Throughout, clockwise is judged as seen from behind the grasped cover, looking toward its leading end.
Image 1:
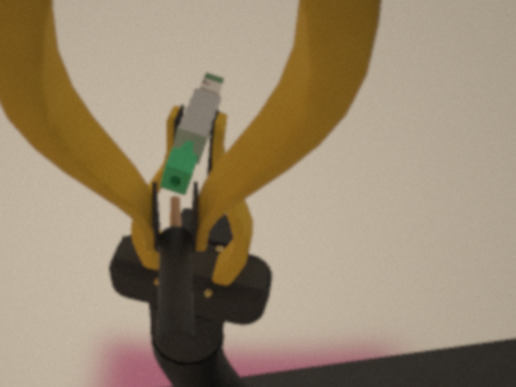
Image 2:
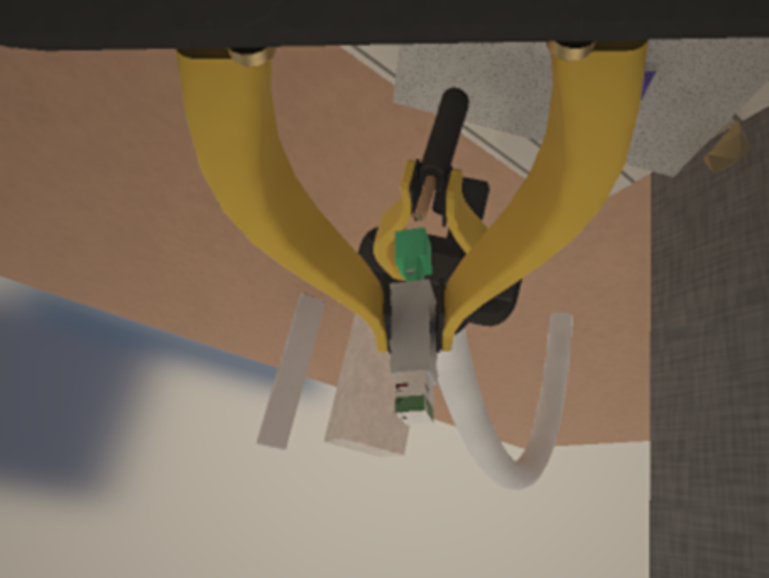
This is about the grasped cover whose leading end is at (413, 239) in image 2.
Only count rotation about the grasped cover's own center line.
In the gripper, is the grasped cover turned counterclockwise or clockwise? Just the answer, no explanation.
Counterclockwise
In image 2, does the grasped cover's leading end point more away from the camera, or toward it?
Away
